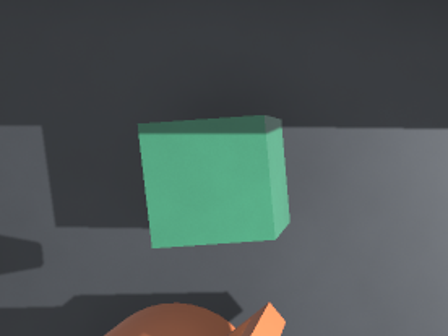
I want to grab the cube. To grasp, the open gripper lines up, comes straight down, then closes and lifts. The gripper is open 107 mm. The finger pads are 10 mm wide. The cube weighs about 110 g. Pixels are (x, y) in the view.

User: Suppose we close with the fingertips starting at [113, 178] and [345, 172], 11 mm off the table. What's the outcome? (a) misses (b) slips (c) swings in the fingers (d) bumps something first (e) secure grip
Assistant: e
